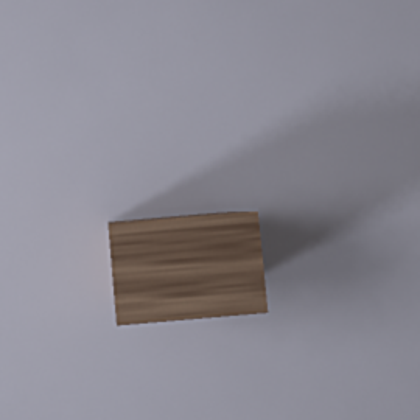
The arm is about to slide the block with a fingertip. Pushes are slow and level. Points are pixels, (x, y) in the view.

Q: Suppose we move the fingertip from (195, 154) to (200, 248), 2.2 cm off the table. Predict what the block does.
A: It slides, and turns clockwise by about 20° (seen from above).
